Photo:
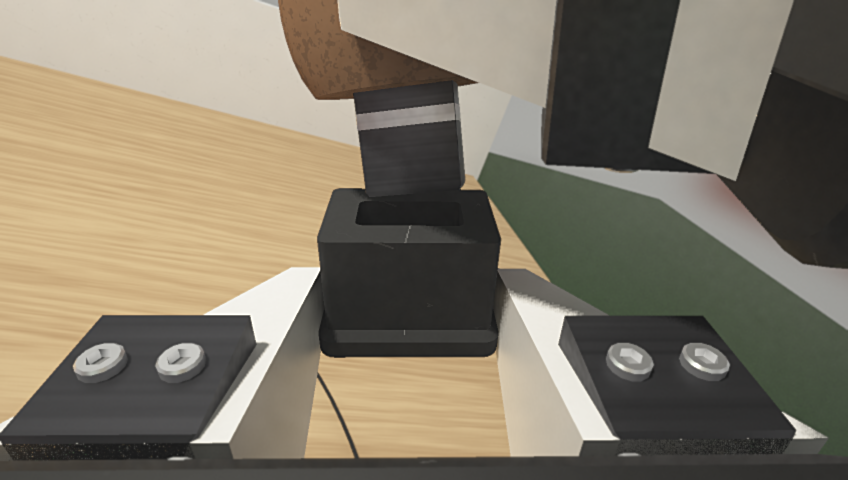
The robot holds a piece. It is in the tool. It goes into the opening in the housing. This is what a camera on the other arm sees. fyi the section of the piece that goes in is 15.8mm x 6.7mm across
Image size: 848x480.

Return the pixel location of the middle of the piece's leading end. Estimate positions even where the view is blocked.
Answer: x=417, y=191
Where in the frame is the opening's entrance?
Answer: x=409, y=212
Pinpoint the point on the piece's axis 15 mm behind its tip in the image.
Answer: x=407, y=98
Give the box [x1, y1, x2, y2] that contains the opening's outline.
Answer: [354, 200, 464, 226]
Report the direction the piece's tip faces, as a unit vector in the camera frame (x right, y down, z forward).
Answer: [0.10, 0.97, 0.21]
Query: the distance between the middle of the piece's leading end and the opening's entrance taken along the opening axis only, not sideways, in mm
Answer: 3.8
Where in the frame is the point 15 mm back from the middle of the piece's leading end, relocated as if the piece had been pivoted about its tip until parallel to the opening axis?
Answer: x=418, y=100
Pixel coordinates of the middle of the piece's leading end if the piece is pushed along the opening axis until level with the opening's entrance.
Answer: x=416, y=211
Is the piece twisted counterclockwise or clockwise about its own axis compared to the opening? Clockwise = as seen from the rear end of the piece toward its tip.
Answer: Clockwise
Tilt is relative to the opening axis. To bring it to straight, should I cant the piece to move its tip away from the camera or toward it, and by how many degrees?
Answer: Tip away from the camera, 19°
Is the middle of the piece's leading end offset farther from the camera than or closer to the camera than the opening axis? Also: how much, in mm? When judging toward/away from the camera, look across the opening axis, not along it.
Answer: 0.7 mm farther
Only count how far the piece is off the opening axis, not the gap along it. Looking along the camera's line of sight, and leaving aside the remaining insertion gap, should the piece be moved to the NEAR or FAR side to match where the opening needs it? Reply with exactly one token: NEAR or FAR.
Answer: NEAR
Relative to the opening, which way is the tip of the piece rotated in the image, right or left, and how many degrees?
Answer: Right, 7 degrees
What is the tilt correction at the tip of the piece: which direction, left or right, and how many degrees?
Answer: Left, 7°
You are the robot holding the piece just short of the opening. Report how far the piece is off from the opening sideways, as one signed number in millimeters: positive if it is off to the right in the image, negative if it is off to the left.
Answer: +1.2 mm
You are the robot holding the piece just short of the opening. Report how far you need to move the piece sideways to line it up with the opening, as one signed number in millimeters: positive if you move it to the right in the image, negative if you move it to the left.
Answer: -1.2 mm
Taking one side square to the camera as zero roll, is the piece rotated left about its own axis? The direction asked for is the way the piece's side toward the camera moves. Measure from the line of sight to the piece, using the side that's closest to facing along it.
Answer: Yes
